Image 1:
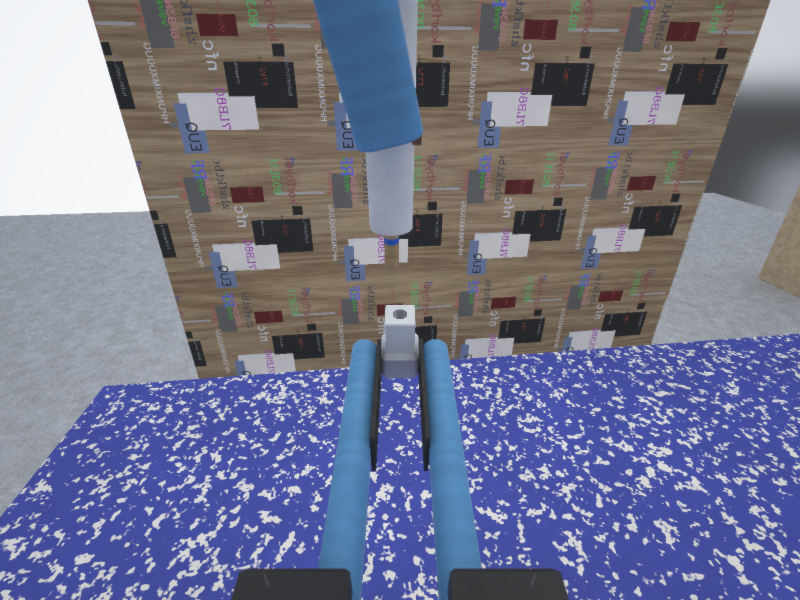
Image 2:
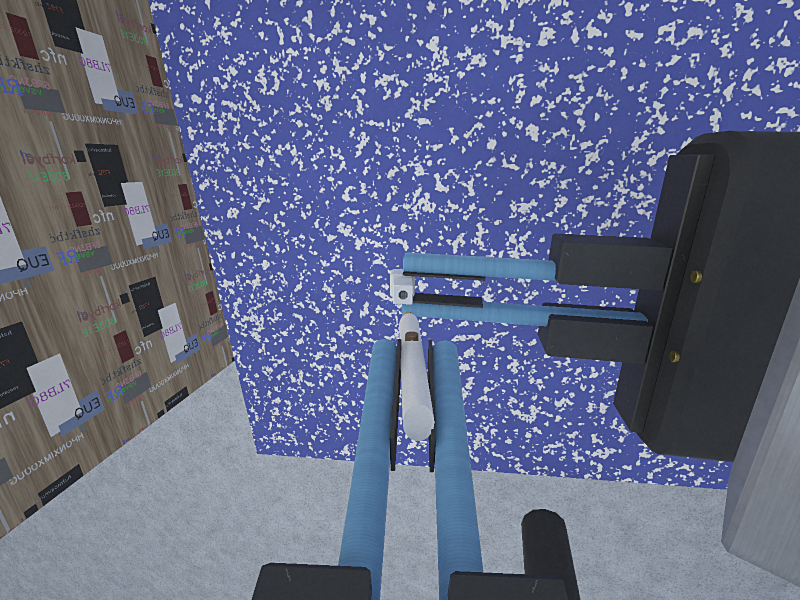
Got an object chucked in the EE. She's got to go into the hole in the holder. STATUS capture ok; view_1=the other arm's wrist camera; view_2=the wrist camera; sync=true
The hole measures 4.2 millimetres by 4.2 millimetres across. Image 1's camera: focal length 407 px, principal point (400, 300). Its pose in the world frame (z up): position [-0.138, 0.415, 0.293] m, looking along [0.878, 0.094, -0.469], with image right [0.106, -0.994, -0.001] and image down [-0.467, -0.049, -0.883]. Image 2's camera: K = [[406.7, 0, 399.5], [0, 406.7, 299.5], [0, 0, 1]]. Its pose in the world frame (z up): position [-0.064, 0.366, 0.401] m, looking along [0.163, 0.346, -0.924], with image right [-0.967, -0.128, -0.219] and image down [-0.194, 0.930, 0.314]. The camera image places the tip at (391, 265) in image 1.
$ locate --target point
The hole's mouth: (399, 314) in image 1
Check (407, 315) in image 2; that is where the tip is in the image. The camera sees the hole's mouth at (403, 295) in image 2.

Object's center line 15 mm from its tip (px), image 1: (390, 214)
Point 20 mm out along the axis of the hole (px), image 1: (399, 258)
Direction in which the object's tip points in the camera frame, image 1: [0.00, 0.75, 0.66]
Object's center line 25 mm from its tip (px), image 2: (410, 341)
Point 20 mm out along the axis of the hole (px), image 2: (404, 311)
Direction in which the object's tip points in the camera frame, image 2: [-0.02, -0.33, 0.94]
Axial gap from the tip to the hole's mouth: 18.9 mm
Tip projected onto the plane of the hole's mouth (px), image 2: (406, 299)
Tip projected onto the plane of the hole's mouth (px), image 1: (392, 317)

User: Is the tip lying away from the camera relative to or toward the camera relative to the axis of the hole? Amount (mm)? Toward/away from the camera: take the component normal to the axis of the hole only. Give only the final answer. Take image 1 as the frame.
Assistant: Toward, 1.4 mm

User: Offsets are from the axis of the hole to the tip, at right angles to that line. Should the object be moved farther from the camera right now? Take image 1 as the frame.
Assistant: Yes

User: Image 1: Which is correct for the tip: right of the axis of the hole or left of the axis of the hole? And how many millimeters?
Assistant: Left, 2.1 mm

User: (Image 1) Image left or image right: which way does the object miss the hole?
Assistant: Image left

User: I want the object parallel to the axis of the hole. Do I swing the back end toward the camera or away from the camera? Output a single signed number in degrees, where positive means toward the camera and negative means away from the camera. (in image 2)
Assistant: 0.0
